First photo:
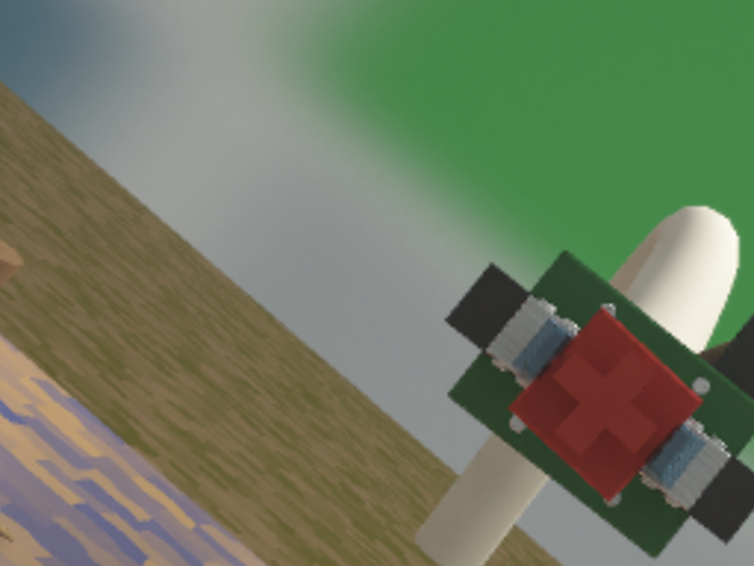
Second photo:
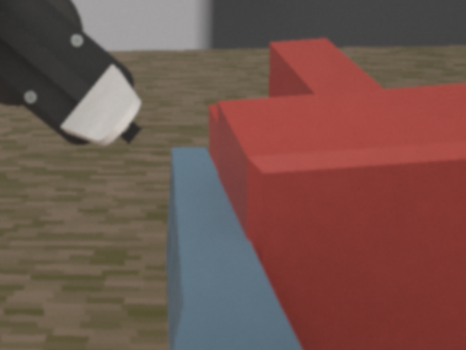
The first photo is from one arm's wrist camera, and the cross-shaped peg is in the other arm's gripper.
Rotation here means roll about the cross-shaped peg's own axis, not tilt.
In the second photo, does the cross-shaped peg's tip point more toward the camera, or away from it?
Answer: Away
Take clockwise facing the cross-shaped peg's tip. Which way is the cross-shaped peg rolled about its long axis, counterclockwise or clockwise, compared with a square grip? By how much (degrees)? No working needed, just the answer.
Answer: Clockwise, 5°
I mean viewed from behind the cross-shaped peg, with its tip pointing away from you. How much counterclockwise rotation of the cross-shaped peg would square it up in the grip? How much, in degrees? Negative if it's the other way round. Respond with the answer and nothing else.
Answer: -5
